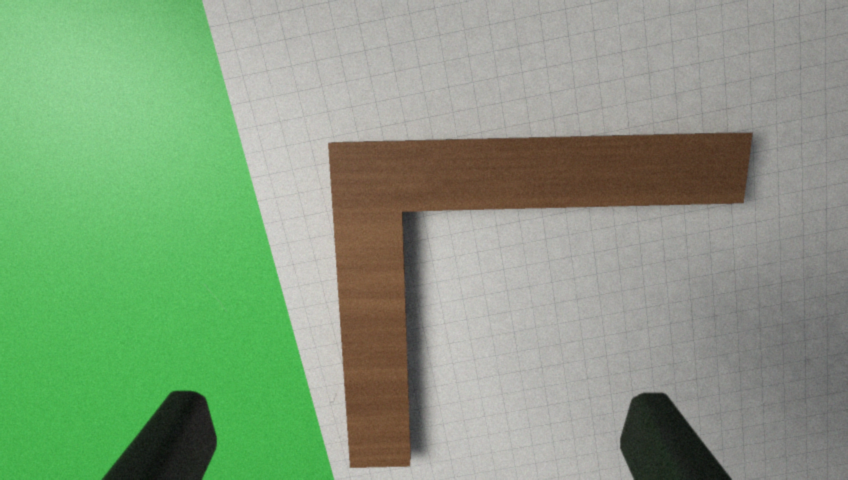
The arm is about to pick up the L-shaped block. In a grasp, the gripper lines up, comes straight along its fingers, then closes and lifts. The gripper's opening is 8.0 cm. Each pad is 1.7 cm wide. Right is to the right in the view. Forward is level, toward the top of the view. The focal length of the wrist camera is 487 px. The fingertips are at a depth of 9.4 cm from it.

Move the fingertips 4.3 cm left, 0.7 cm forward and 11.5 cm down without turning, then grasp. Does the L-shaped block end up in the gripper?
Yes.

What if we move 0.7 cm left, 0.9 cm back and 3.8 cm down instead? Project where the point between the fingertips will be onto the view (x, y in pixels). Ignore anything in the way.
(395, 368)

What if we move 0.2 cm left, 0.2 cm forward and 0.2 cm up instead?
(407, 418)

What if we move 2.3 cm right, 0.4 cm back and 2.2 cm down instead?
(514, 381)
